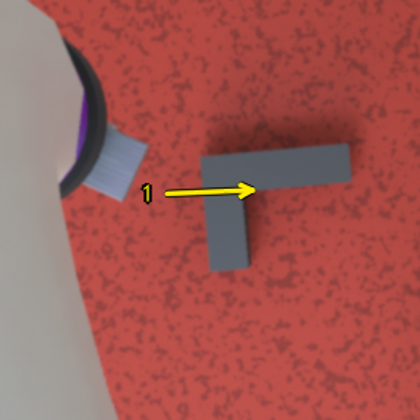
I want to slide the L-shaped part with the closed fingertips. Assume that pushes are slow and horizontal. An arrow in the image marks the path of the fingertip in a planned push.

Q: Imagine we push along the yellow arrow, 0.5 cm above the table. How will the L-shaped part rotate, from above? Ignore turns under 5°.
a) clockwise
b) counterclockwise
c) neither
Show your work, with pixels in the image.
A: The push goes from [167, 193] to [252, 190].
In the image, it goes mostly right.
The center of mass is at [260, 190].
The push's line passes through the center of mass.
Pushing right, through the center of mass, slides it with almost no turn.
Answer: c
